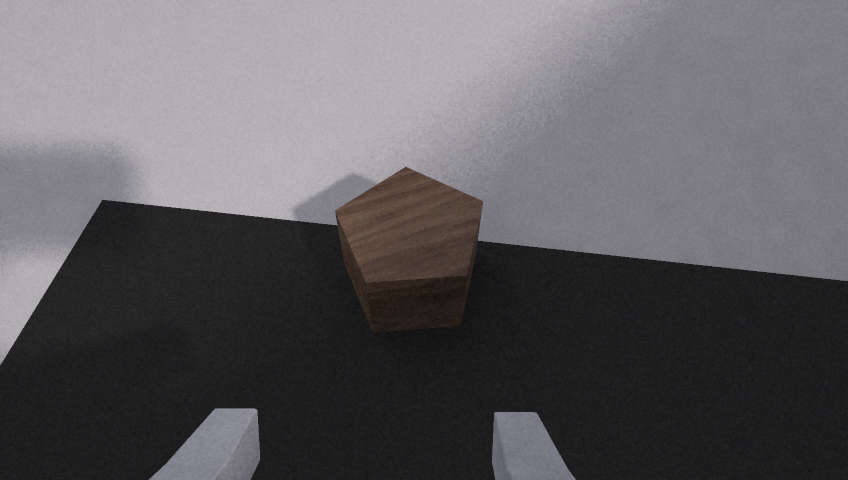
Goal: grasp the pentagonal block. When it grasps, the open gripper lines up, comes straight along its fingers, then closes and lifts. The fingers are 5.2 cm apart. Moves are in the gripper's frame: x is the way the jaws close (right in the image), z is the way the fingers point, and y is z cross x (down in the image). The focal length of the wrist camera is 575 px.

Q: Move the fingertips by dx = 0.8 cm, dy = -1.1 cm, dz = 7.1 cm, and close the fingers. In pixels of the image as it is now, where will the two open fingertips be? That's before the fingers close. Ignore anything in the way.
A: [338, 289] and [492, 291]

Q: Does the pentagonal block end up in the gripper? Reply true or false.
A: false
